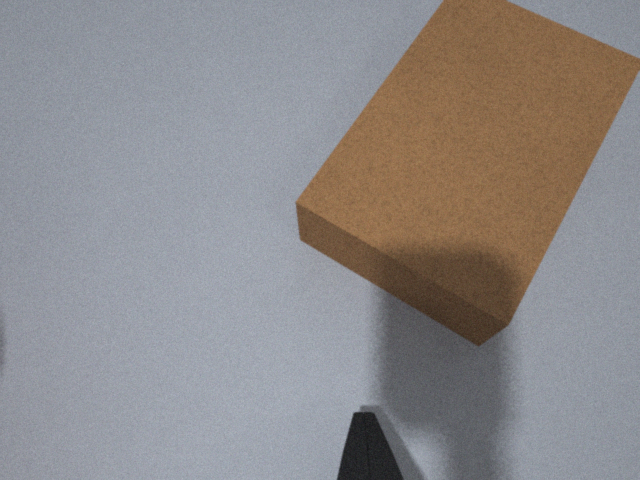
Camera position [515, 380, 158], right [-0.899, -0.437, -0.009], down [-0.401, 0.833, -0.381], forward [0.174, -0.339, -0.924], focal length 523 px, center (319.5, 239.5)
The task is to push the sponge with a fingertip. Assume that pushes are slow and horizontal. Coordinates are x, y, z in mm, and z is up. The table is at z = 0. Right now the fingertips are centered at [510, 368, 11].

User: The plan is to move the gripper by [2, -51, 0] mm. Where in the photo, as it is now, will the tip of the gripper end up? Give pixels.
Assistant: [425, 258]

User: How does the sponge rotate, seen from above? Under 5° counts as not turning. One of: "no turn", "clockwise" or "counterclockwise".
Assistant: no turn
